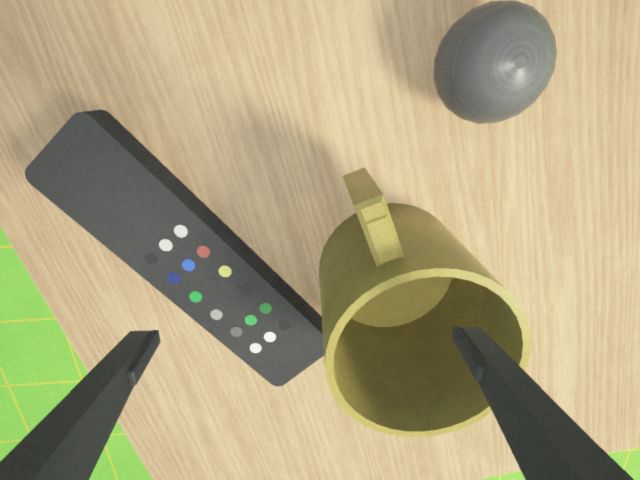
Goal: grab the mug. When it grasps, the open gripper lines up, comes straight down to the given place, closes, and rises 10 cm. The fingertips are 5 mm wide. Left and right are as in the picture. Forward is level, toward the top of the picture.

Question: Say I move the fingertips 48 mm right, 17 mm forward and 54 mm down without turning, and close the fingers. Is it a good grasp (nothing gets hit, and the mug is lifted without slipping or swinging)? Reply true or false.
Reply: true
